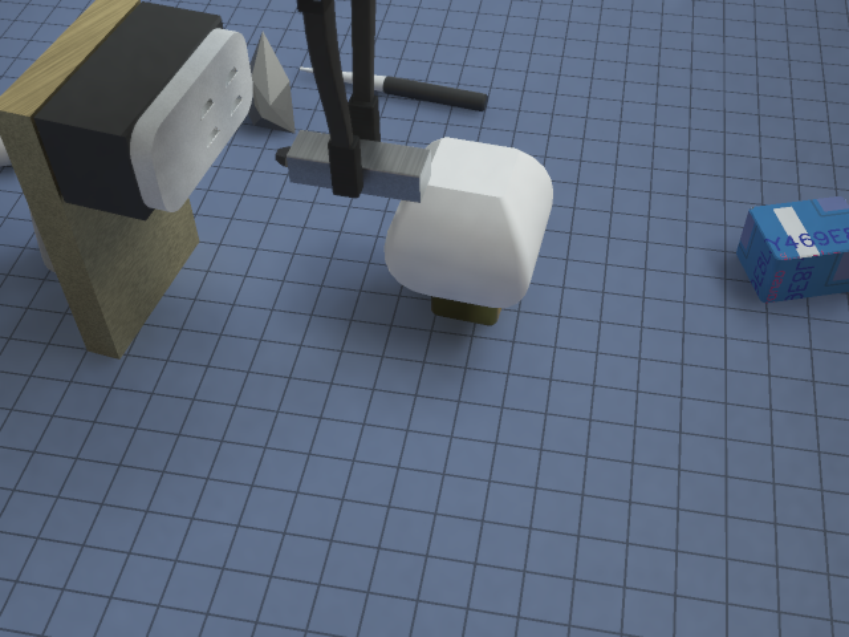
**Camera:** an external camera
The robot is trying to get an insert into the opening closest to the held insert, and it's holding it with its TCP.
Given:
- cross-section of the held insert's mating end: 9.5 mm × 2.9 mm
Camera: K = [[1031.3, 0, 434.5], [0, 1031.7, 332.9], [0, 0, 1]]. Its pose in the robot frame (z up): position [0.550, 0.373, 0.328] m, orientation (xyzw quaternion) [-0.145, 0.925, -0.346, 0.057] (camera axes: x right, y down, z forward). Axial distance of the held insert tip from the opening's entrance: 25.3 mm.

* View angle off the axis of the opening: 64°
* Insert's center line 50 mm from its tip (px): [413, 174]
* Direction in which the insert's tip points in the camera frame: [-0.97, -0.17, 0.16]
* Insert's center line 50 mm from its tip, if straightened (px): [410, 181]
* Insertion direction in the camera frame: [-0.95, -0.23, 0.21]
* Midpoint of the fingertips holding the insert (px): [357, 170]
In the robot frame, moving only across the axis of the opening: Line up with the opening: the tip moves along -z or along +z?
+z
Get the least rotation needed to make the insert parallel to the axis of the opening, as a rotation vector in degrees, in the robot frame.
[0, 0, -4]
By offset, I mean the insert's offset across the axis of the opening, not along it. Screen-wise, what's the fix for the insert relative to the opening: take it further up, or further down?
Take it further up on the screen.
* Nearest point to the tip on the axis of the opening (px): [277, 149]
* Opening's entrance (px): [212, 135]
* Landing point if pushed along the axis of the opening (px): [212, 139]
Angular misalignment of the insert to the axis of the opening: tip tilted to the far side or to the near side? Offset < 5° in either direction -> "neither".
neither
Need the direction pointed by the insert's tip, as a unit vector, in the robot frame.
[1.00, 0.07, 0.00]
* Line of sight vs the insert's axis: 71°
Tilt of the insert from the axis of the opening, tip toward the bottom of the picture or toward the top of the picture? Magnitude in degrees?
Down, 3°
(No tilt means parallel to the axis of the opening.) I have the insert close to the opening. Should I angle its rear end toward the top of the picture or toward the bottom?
Bottom
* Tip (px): [277, 153]
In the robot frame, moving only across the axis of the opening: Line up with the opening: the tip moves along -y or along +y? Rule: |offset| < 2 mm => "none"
none
